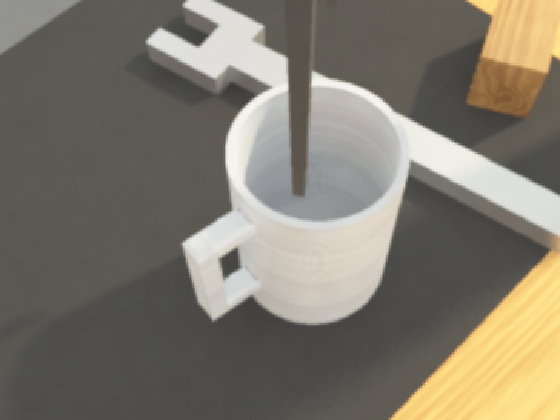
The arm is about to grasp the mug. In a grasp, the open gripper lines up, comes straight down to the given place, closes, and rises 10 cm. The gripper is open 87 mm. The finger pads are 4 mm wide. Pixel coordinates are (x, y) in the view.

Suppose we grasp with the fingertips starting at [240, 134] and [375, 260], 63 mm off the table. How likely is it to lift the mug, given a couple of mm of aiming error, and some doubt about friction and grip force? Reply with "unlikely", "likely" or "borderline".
likely
